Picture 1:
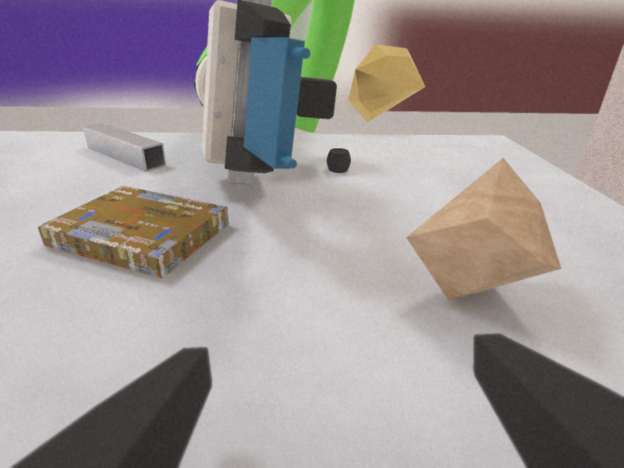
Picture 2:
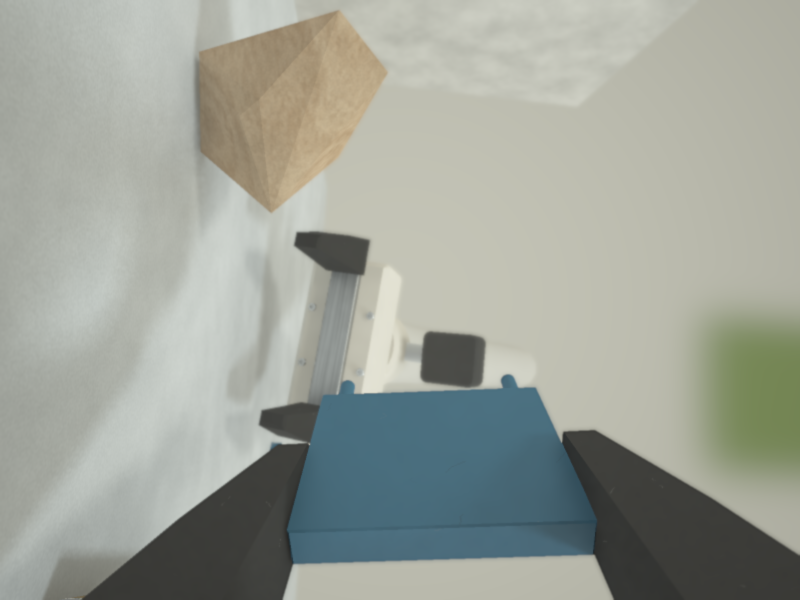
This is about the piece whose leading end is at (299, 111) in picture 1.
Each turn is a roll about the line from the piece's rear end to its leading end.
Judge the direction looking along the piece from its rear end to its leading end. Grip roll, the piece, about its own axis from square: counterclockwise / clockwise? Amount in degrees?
2 degrees clockwise
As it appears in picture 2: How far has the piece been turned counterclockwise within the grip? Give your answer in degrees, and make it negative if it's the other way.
-2
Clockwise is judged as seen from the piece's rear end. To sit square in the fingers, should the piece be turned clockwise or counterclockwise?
Counterclockwise
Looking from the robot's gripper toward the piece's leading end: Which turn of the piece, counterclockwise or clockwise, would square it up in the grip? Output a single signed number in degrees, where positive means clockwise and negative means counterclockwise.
-2
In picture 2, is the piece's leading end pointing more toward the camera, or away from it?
Away
